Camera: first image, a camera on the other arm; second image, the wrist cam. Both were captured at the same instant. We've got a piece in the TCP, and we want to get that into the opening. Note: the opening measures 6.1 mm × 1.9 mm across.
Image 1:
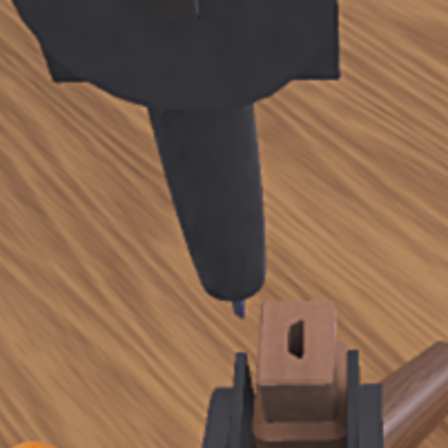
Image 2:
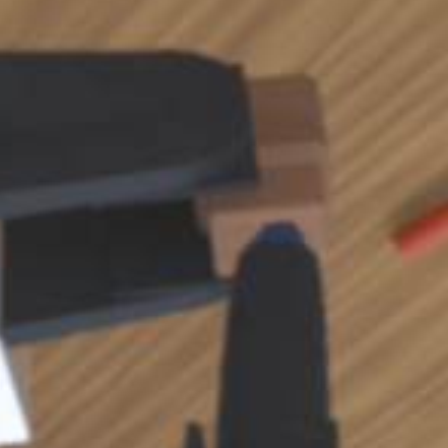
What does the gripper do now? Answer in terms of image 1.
Swing the piece's tail end 6.9 degrees away from the viewer, pivoting on its tip. Move the piece 5.7 mm to the right and 2.0 mm toward the viewer. Then push it straight in.
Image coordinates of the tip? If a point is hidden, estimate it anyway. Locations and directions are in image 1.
[240, 305]
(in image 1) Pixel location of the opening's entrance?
[295, 339]
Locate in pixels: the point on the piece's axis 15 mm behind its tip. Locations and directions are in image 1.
[222, 213]
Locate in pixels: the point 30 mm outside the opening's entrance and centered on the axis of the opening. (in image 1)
[265, 117]
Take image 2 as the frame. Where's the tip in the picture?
[279, 225]
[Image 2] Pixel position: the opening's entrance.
[270, 242]
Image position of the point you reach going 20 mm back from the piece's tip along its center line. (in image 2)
[275, 360]
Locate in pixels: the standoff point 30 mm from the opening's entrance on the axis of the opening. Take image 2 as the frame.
[296, 436]
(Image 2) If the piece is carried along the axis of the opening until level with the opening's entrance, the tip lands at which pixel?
[275, 197]
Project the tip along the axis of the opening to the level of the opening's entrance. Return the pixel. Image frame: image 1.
[246, 333]
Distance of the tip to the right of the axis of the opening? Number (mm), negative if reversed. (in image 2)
1.3
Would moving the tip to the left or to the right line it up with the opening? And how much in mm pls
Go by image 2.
1.3 mm left
